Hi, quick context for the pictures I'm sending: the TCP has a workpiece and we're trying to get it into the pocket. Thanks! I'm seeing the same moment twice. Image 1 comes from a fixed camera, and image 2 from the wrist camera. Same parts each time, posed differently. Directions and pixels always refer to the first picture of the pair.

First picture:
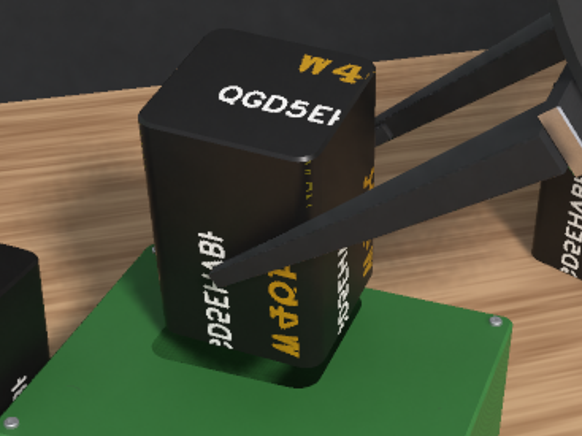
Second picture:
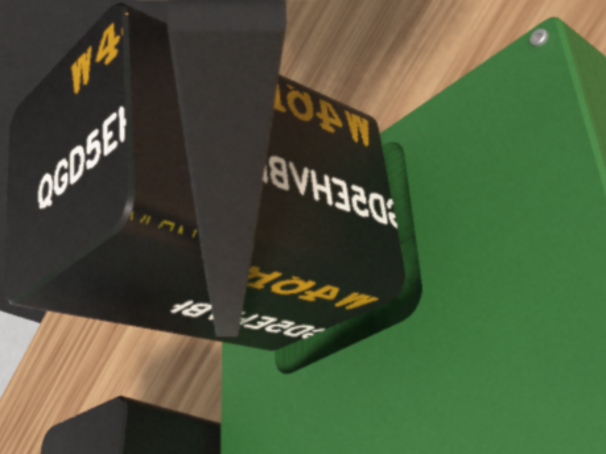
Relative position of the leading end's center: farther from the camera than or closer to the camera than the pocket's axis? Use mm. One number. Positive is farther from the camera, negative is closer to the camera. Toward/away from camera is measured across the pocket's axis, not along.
0.6
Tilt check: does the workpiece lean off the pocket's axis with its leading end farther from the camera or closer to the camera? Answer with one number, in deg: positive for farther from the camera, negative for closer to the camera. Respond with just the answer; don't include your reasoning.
8
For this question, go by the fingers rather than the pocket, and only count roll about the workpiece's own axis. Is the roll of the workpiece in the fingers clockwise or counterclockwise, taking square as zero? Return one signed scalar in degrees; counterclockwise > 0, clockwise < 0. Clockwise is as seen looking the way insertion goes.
0
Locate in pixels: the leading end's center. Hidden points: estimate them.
x=271, y=297
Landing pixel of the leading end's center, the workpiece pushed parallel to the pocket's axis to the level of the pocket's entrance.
x=271, y=322

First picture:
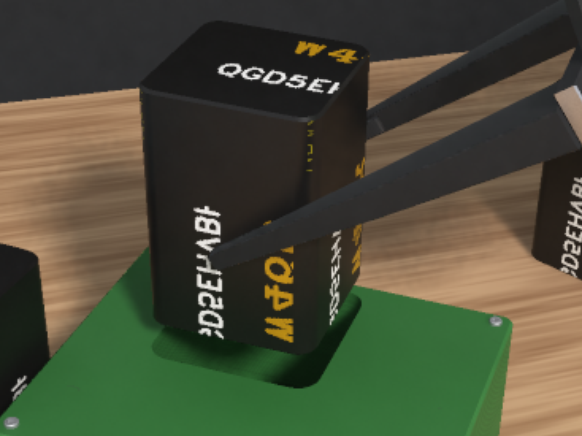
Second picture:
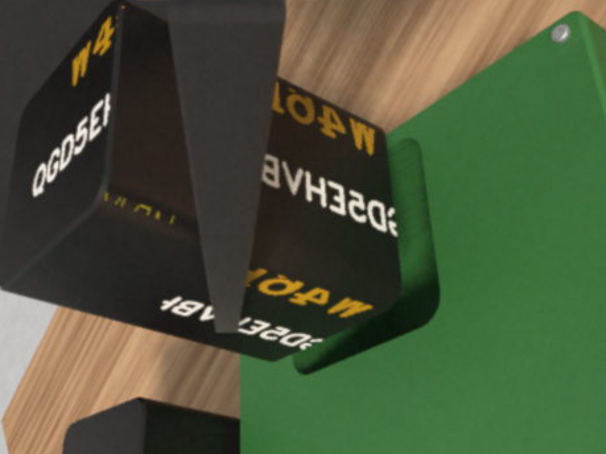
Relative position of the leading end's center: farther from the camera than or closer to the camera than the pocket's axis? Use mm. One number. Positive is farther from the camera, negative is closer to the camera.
0.0
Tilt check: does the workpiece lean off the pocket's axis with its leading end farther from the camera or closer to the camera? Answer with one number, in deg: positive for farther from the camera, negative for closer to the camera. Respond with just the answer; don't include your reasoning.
0
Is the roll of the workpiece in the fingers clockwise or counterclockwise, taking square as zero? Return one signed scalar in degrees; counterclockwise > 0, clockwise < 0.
0
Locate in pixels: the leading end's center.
x=259, y=295
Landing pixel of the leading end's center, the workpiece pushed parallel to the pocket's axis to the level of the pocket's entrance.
x=259, y=323

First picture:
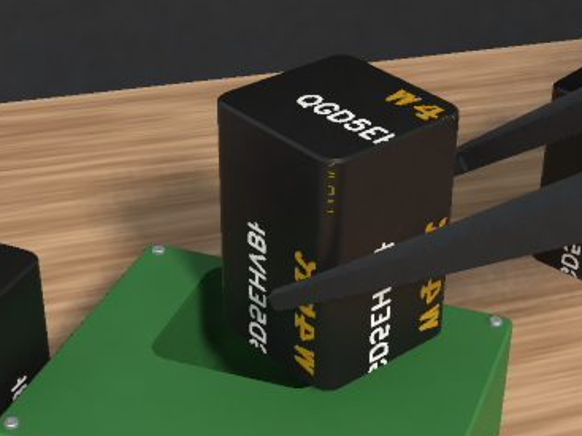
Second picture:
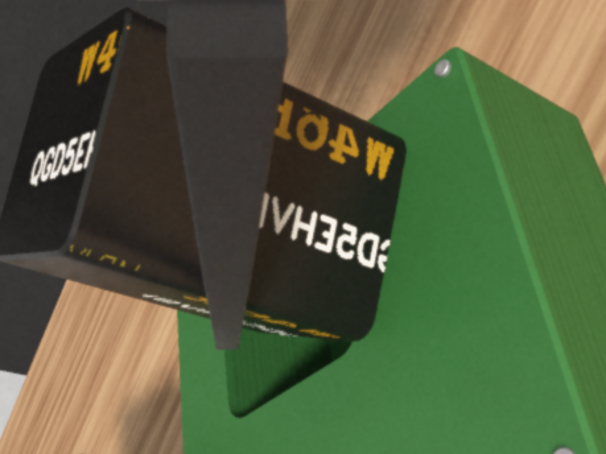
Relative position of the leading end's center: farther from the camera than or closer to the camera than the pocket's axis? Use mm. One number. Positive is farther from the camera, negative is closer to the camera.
-1.9
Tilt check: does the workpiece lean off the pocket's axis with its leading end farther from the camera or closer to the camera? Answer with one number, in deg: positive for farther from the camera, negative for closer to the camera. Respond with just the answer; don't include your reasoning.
0
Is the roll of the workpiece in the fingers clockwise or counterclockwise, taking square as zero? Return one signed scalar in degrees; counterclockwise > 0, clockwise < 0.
-22
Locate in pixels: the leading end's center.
x=332, y=325
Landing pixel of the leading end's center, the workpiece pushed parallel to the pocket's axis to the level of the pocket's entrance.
x=332, y=328

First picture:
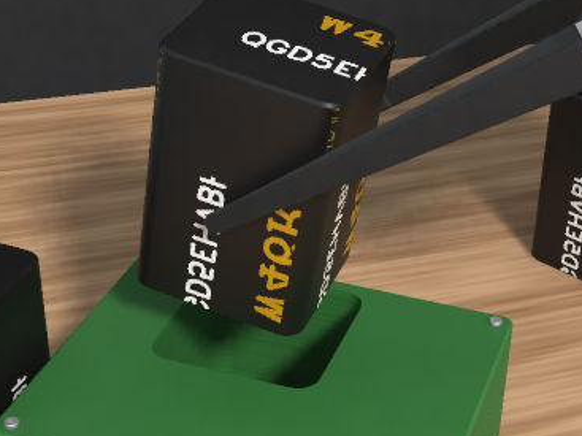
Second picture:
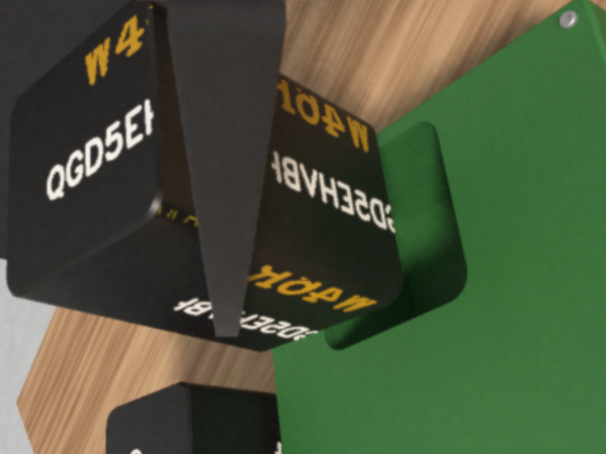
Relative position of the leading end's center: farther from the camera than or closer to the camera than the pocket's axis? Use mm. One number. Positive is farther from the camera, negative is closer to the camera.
-3.5
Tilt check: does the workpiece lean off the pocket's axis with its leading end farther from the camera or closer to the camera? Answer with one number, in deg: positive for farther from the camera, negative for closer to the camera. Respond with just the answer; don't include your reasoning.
4
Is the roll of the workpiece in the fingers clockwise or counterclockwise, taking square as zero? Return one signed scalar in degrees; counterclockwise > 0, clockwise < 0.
1
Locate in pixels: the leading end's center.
x=246, y=265
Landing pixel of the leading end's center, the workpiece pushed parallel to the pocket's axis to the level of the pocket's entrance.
x=247, y=330

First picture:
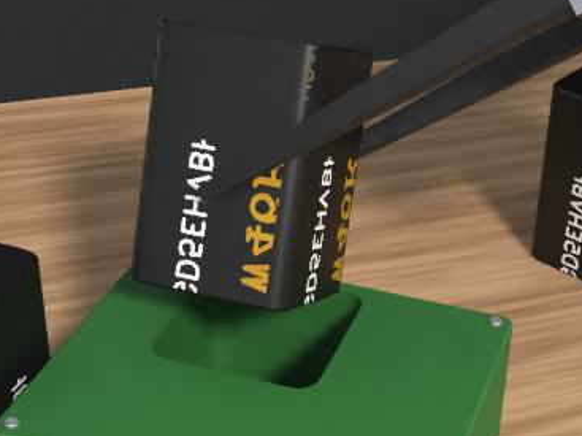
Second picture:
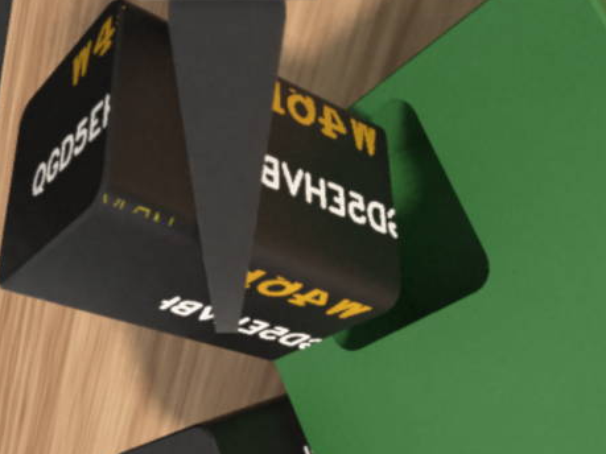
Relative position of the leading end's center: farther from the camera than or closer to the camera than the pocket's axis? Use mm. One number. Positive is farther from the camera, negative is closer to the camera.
2.8
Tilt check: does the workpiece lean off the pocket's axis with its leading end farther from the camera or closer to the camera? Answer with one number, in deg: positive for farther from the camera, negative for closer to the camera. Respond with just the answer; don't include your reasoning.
-24
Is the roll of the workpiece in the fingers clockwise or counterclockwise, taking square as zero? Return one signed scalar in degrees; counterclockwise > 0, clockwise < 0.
-1
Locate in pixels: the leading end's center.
x=237, y=287
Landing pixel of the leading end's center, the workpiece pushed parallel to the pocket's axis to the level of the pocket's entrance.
x=238, y=319
